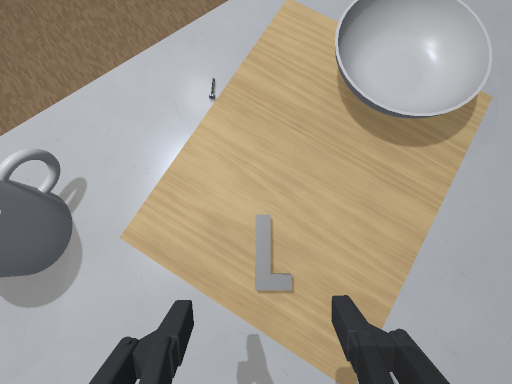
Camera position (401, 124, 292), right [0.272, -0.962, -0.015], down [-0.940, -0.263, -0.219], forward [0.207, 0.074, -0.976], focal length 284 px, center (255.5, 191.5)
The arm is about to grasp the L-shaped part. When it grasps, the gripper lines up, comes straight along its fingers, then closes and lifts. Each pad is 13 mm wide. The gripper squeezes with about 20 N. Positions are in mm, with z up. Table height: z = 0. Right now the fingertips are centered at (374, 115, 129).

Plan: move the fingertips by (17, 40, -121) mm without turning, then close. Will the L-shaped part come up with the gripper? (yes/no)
no
